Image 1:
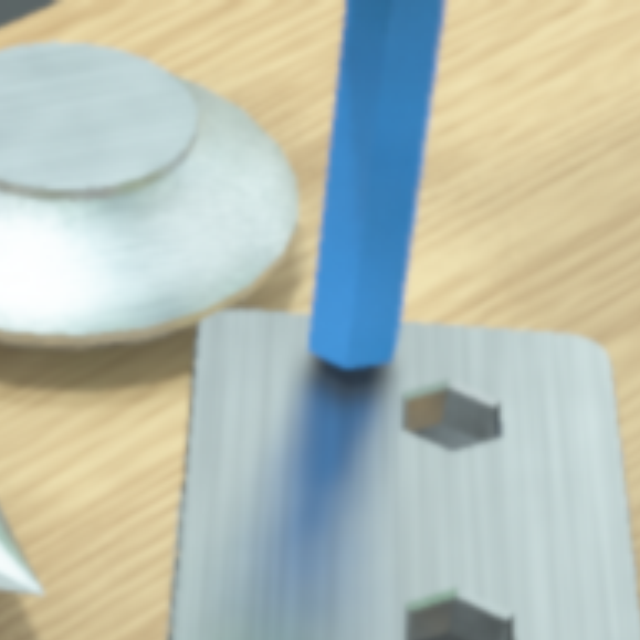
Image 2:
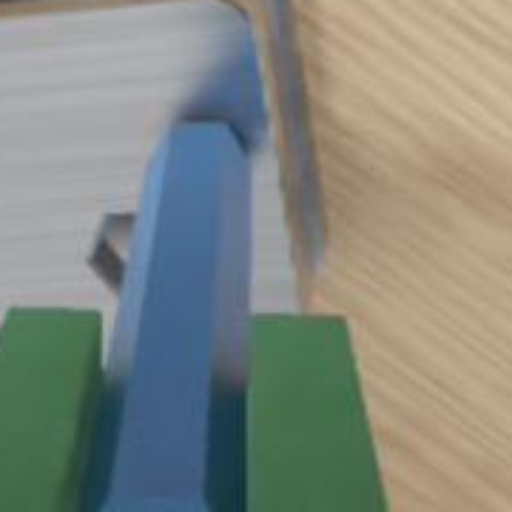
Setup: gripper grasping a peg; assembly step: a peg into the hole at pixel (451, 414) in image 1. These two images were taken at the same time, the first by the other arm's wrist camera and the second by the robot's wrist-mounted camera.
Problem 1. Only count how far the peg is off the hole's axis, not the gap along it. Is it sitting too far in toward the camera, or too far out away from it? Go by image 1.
Too far out away from it
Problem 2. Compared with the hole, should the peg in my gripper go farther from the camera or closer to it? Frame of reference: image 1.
It should go closer to the camera.
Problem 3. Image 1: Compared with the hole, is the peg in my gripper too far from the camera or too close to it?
It's too far from the camera.
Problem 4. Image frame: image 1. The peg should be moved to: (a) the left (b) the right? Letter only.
b
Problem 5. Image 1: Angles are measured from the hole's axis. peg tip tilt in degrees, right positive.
3
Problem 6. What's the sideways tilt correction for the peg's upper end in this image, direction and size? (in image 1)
Right, 3°
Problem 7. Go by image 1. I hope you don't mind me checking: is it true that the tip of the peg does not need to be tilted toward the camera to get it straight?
Yes
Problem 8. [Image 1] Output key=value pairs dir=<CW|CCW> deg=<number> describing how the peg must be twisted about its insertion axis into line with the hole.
dir=CCW deg=9
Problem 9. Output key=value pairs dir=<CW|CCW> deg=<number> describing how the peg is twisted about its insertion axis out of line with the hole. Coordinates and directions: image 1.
dir=CW deg=9
